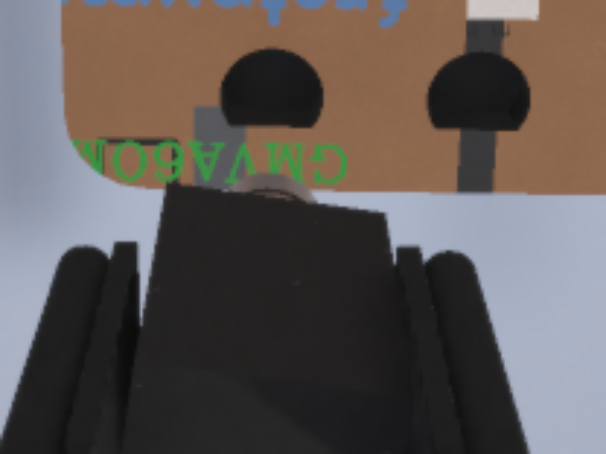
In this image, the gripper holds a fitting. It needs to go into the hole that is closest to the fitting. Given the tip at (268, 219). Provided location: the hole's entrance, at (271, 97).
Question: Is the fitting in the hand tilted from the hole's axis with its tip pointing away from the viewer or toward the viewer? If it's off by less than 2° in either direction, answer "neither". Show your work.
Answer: If it were straight, the fitting would be seen about 27° from end-on
It's seen about 28° from end-on
Its tail end leans 28 - 27 = 1° away from the viewer, so its tip points toward the viewer
So: neither

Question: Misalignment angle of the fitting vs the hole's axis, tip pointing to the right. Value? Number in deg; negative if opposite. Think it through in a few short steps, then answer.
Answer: Tip at (268, 219)
30 mm back along its center line: (265, 372)
If it were straight, that would be at (265, 366)
The difference has a component of 0.3 px to the right
At about 10.72 px/mm, that's 0.3 / 10.72 = 0.0 mm
Its tail end leans asin(0.0 / 30) = 0° that way
So: 0

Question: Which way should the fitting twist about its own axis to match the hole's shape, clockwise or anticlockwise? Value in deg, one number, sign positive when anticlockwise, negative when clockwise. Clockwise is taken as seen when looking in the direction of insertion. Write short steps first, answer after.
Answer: Across its tip, its midline runs from (217, 212) to (318, 226)
Matched to the hole, that would run from (217, 218) to (318, 220)
So it's rolled about 8° clockwise
So: 8

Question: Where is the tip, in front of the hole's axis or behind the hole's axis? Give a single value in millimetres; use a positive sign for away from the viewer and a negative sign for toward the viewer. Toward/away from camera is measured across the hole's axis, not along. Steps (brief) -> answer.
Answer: Tip at (268, 219), hole at (271, 97)
Gap along the axis ≈ 22.2 mm
Pushed straight in, it lands at (269, 142)
Its miss has a component of 44.6 px away from the viewer
Scale that way ≈ 7.1 px/mm
Offset = 44.6 / 7.1 = 6.3 mm
So: 6.3
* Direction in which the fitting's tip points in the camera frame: [0.00, -0.29, 0.96]
